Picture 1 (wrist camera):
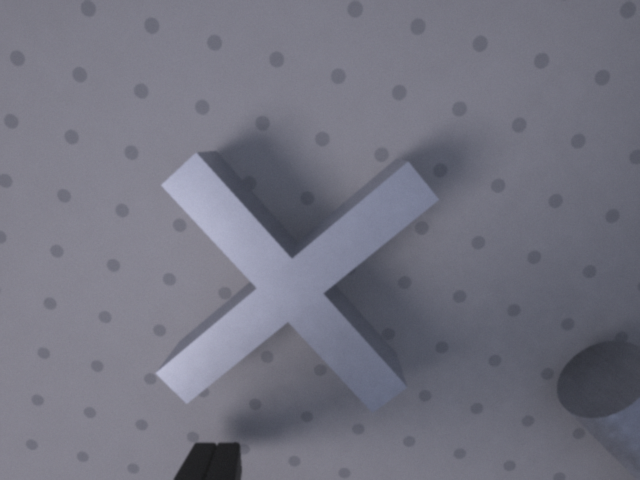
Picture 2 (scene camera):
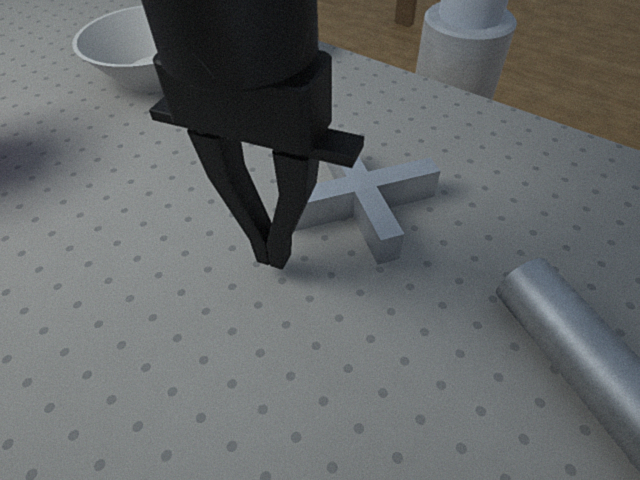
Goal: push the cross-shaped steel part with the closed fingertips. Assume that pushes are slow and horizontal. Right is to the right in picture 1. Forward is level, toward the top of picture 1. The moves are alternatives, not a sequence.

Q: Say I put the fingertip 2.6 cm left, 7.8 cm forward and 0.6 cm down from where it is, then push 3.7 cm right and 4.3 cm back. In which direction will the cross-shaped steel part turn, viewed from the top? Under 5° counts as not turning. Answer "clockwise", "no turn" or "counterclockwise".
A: counterclockwise

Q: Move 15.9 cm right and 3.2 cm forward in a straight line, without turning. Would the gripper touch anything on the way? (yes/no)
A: yes

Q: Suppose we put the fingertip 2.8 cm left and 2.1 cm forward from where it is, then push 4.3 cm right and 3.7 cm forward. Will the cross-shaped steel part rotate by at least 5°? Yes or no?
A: No
